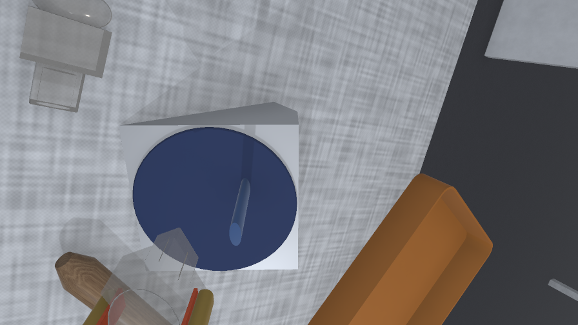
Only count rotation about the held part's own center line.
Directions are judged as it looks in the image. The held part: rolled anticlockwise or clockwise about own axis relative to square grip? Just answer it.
anticlockwise
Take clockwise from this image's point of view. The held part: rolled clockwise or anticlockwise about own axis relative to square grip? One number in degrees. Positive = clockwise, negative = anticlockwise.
-21.4
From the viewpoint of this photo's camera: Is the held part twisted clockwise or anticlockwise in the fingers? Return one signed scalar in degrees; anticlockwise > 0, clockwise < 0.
21.4
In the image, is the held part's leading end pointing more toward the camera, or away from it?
away
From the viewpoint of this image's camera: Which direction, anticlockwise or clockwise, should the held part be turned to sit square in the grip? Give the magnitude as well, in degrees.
21.4° clockwise
